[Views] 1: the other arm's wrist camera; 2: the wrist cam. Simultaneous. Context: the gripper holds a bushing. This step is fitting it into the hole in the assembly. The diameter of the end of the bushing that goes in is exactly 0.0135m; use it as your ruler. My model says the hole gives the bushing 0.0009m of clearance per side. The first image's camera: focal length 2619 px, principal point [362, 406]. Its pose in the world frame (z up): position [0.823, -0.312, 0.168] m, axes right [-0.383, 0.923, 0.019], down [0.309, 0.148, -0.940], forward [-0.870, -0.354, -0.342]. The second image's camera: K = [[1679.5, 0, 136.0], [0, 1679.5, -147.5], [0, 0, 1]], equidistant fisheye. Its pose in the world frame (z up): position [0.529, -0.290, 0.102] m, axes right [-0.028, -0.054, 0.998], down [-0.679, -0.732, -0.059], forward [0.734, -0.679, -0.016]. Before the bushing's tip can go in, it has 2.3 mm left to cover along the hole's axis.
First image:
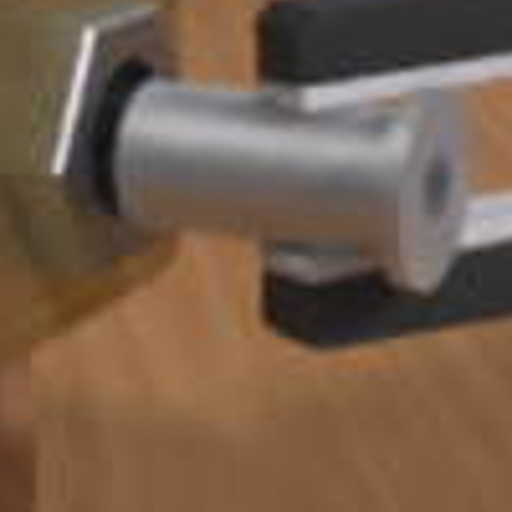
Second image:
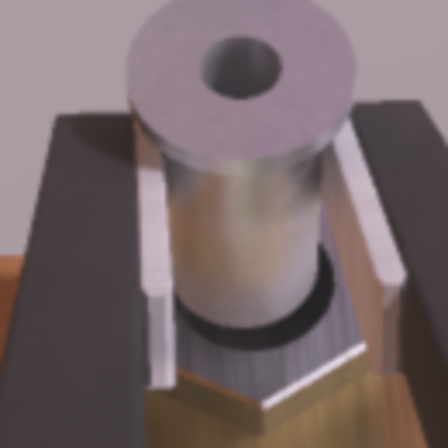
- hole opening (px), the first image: [128, 140]
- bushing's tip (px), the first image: [149, 153]
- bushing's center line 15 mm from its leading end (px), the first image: [298, 172]
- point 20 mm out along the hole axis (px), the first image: [327, 165]
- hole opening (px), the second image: [252, 280]
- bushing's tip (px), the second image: [242, 264]
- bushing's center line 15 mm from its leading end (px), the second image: [241, 168]
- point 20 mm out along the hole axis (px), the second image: [252, 151]
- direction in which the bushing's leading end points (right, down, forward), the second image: [0.05, 0.73, 0.68]
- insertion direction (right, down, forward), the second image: [0.05, 0.73, 0.68]
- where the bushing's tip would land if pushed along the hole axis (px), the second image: [242, 278]
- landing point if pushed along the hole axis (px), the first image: [127, 150]
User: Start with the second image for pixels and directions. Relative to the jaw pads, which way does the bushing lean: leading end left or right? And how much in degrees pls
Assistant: 2° right
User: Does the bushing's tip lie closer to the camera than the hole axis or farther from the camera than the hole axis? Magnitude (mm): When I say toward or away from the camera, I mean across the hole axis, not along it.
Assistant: 0.3 mm farther
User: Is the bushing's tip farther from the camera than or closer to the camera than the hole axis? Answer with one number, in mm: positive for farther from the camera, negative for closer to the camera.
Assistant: +0.3
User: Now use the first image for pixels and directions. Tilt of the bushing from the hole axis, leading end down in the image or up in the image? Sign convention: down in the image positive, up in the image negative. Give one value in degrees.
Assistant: 0
